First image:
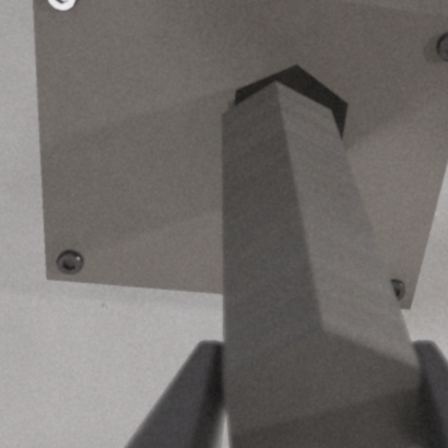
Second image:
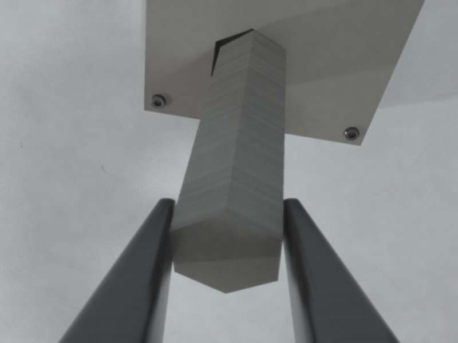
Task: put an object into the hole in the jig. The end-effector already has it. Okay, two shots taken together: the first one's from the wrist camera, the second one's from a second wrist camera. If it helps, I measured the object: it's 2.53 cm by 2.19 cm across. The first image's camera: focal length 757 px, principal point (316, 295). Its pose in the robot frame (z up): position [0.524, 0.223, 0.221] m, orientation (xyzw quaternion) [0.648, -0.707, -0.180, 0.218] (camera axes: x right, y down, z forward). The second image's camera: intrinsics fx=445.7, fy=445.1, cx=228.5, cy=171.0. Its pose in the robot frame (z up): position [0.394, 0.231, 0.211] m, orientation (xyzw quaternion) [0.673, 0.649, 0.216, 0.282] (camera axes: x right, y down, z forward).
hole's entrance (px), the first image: (288, 128)
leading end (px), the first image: (277, 141)
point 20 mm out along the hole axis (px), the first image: (293, 166)
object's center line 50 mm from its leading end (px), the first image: (298, 269)
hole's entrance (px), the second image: (245, 64)
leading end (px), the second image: (252, 65)
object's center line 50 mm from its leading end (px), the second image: (239, 156)
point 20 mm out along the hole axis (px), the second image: (242, 95)
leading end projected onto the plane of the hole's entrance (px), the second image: (252, 61)
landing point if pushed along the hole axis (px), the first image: (277, 135)
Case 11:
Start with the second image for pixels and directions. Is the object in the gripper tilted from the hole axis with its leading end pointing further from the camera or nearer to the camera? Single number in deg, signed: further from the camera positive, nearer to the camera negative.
1
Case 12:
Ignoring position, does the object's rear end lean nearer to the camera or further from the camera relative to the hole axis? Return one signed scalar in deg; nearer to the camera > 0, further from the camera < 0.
1
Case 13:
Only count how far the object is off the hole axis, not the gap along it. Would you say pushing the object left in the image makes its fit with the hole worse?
No
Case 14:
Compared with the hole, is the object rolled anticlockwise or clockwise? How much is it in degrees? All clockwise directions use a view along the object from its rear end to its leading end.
anticlockwise, 9°
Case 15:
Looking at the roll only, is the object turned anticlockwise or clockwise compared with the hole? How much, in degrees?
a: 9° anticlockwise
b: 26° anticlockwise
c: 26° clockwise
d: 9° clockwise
a
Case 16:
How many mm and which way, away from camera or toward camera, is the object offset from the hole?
1.7 mm toward the camera.
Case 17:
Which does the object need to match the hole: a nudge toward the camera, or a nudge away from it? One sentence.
It needs a nudge away from the camera.
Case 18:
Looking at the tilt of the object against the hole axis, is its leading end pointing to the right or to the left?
right
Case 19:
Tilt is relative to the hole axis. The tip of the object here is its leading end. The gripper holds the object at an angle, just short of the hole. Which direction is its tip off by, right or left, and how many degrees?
Right, 2 degrees
